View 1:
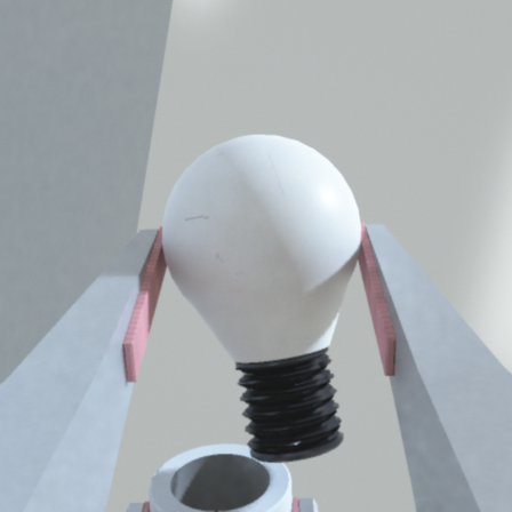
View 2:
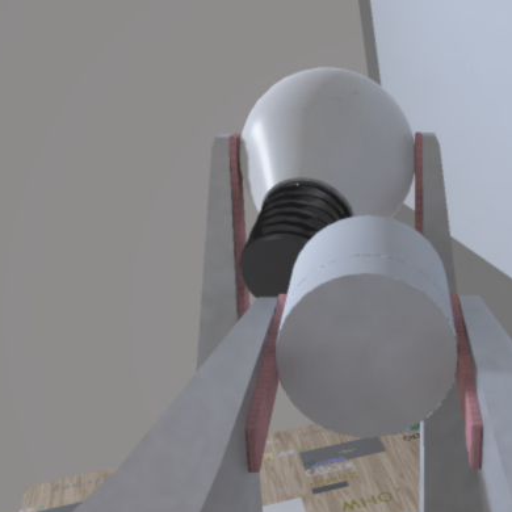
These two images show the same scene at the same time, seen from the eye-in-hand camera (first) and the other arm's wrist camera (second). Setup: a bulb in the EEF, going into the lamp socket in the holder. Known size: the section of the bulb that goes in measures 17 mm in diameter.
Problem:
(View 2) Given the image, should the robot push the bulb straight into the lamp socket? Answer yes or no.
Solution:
No. Tilt the bulb's tail end 5 degrees left and 18 degrees away from the camera, pivoting on its leading end. Shift the bulb 13.3 mm right and 2.3 mm toward the camera. Then push it straight in.
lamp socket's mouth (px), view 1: (220, 481)
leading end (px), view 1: (297, 448)
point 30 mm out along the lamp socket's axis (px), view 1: (212, 322)
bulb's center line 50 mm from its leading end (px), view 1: (250, 162)
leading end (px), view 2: (287, 276)
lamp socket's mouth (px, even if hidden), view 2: (369, 289)
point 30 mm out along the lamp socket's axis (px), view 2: (371, 229)
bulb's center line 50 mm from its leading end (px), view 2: (339, 125)
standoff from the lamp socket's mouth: 6.2 mm
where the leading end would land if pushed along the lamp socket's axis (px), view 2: (284, 291)
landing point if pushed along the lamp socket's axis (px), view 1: (297, 479)
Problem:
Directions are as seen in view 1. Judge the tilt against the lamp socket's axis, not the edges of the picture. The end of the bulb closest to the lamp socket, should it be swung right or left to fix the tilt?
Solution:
It should be swung left.
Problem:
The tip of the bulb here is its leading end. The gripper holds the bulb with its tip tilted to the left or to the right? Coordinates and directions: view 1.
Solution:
The tip is tilted to the right.
